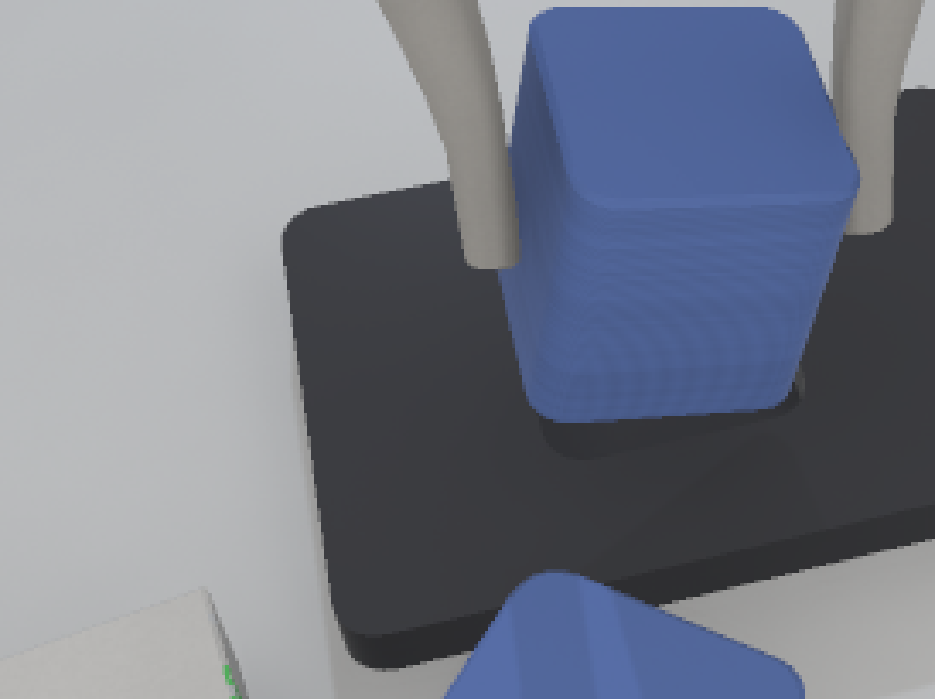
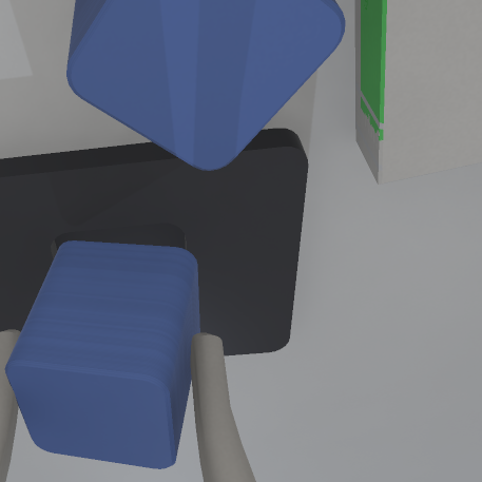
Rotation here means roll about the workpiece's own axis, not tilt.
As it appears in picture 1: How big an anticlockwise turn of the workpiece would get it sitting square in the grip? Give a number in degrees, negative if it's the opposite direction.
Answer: -8

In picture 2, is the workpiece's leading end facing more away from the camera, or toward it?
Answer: away
